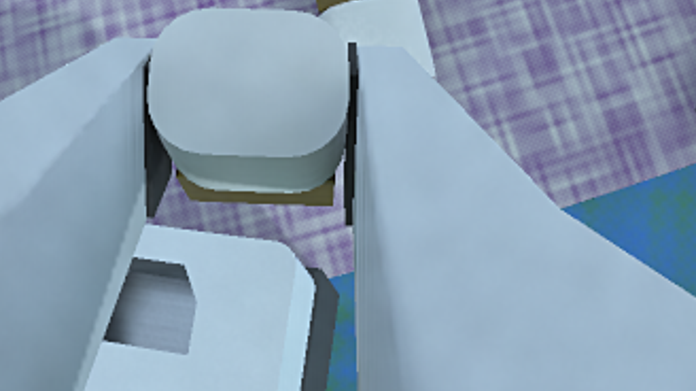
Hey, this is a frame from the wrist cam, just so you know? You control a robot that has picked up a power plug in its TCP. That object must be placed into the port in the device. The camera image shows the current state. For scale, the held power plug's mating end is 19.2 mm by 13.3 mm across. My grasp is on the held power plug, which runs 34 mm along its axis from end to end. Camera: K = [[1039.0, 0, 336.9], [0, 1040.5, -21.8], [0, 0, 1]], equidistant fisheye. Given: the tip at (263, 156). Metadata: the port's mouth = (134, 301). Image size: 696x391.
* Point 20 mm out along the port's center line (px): (90, 276)
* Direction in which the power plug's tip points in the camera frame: [-0.02, 0.39, 0.92]
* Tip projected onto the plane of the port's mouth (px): (285, 192)
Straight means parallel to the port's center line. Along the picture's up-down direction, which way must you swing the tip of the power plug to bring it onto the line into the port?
Downward
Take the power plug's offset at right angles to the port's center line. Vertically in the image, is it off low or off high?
High
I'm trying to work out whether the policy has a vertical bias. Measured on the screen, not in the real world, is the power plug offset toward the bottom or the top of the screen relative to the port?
Top
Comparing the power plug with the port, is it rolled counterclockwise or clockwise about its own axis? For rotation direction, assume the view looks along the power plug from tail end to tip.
Counterclockwise
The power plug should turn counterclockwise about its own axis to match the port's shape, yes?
No
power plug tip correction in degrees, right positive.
7
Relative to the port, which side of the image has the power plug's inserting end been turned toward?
Left
